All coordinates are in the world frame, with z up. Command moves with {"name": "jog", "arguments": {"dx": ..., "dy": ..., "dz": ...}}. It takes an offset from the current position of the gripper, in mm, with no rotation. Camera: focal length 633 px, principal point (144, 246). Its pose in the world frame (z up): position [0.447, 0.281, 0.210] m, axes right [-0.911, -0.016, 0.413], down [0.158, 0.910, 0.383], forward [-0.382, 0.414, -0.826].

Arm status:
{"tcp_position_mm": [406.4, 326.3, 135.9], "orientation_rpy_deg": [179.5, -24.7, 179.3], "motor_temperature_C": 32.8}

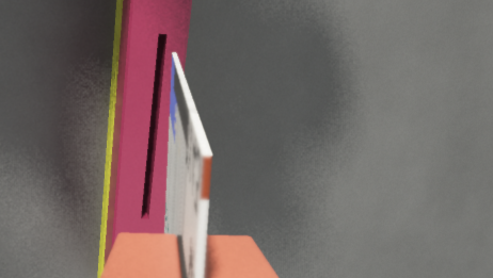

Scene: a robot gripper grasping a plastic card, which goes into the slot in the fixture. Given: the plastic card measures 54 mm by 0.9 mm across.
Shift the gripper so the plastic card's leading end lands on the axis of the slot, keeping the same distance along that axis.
{"name": "jog", "arguments": {"dx": 0.0, "dy": -0.3, "dz": 0.0}}

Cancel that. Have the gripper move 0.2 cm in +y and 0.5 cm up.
{"name": "jog", "arguments": {"dx": 0.0, "dy": 2.0, "dz": 5.0}}
